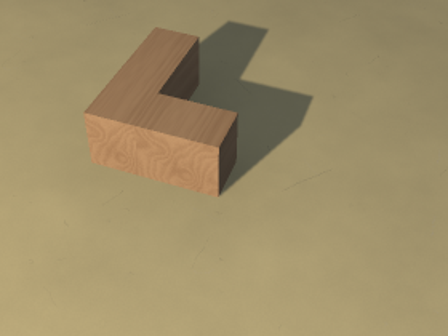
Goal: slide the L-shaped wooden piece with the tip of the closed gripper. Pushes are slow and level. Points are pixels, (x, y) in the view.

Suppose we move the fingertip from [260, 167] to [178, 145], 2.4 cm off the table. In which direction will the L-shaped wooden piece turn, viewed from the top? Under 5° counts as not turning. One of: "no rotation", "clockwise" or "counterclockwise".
clockwise
